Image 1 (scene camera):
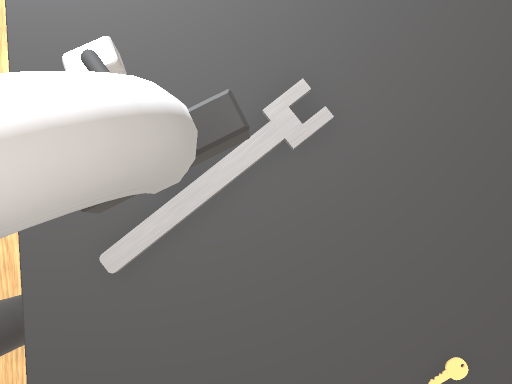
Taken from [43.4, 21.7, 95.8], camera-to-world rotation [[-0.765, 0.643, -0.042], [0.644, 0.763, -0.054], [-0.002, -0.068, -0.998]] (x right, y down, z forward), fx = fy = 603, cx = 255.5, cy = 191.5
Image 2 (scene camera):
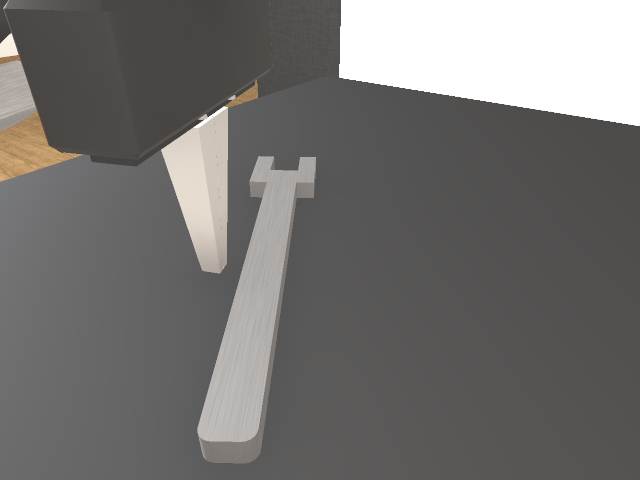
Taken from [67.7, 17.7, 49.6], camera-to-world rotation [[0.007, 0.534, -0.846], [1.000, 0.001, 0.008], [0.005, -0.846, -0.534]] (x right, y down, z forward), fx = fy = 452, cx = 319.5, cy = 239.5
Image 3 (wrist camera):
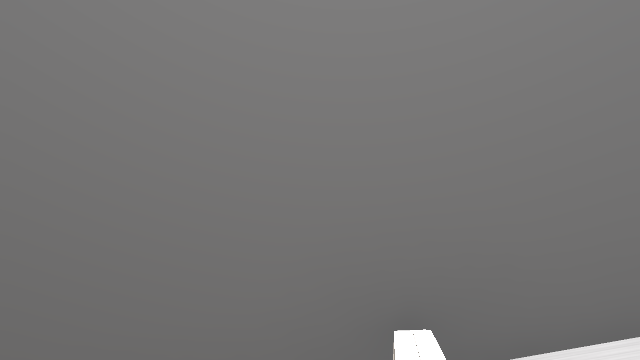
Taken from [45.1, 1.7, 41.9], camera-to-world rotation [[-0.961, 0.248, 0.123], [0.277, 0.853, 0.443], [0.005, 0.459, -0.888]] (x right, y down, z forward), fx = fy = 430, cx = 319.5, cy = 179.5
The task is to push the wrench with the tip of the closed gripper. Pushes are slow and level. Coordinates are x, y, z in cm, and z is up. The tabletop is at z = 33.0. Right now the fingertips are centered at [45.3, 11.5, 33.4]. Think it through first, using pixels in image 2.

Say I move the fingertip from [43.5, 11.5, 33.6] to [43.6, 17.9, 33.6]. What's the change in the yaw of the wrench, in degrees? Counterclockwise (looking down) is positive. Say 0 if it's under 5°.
Center of mass: [271, 238]
Path: [219, 249] to [319, 250]
Looking along the push, its line passes 1.3 cm right of the center of mass.
Pushing on the right turns it counterclockwise.
Answer: 21
